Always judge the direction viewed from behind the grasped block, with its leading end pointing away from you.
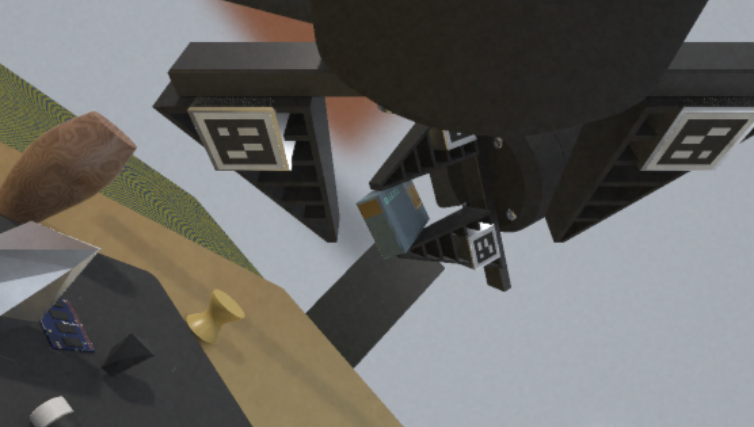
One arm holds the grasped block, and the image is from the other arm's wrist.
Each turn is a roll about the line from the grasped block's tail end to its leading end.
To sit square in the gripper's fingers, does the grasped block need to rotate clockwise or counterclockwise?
counterclockwise

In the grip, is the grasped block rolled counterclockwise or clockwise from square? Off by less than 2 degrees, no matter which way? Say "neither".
clockwise
